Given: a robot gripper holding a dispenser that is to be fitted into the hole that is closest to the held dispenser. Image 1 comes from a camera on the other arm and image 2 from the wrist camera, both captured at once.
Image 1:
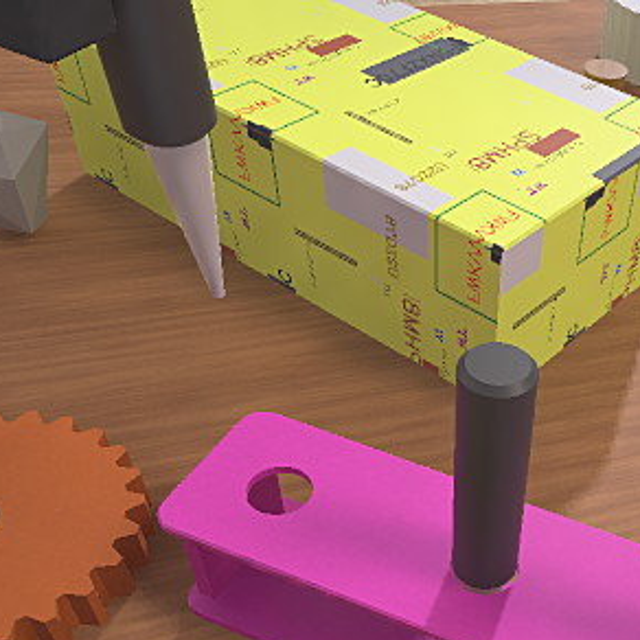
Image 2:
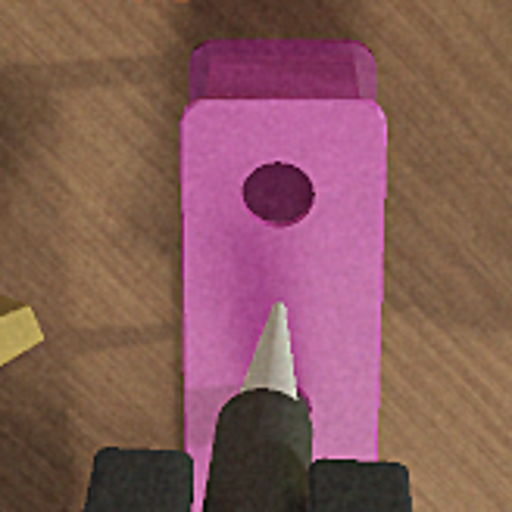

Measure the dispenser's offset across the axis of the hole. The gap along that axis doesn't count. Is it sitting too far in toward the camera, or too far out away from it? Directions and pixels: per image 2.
Too far in toward the camera

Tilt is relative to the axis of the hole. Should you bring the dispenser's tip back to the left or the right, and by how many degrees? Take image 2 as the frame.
The left, 3.6°

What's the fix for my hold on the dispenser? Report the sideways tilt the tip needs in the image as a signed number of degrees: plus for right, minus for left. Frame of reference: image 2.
-3.6°

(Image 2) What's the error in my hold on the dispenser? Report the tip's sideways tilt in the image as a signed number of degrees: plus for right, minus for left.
3.6°
